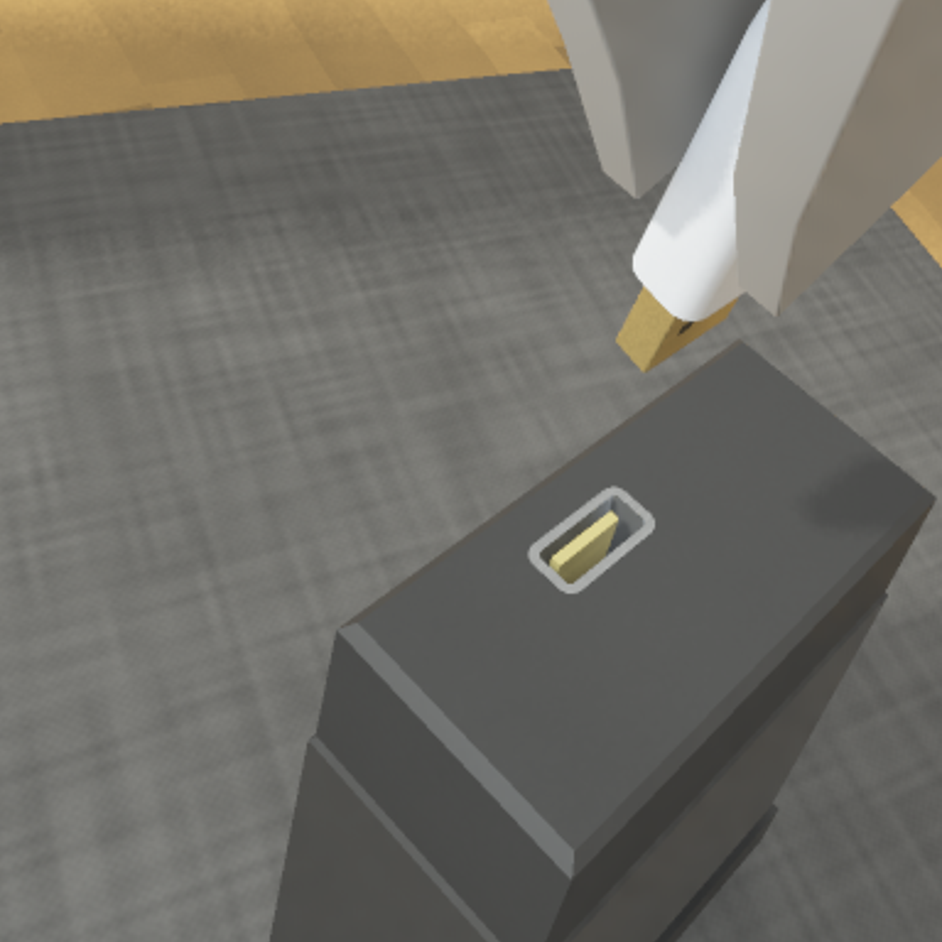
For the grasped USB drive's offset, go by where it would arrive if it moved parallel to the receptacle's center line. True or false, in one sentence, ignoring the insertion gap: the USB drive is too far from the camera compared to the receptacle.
True, it is too far from the camera.
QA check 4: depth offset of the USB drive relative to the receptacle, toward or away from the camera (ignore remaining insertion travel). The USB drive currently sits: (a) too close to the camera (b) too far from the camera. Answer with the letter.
b
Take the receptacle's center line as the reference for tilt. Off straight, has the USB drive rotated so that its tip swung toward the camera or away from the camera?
Away from the camera
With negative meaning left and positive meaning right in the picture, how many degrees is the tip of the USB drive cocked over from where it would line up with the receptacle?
-6°
